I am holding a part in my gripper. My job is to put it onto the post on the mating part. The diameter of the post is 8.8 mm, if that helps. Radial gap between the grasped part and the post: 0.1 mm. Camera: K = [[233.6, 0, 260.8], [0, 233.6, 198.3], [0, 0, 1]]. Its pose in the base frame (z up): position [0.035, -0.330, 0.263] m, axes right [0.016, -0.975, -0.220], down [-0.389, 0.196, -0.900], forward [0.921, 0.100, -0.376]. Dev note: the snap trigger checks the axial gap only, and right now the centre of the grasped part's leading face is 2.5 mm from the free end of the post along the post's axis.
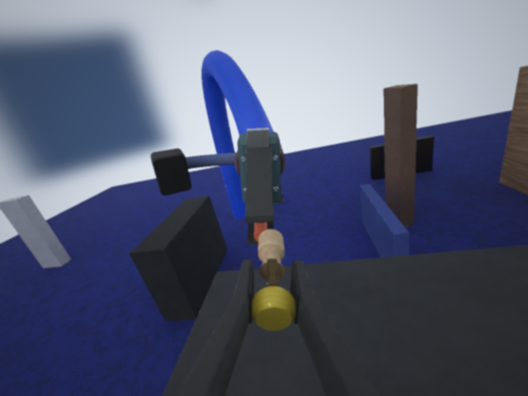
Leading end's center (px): [270, 239]
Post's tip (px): [261, 236]
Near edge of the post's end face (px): [260, 231]
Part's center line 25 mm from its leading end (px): [271, 268]
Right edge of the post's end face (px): [267, 236]
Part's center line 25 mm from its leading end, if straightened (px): [272, 268]
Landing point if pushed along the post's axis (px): [270, 236]

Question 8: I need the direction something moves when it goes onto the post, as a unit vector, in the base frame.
[0.99, 0.00, 0.10]

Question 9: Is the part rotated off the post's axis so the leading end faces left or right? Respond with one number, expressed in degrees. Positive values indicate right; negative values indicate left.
1

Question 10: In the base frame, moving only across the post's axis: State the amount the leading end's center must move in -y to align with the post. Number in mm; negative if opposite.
-5.9
